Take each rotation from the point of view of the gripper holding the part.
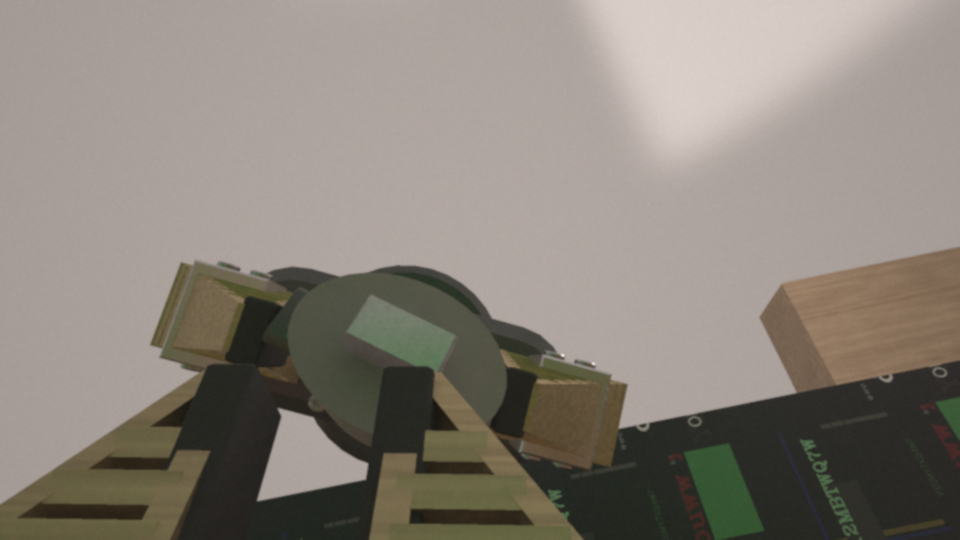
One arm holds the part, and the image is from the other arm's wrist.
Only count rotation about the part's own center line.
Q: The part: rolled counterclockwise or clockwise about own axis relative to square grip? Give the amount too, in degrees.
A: 12° counterclockwise
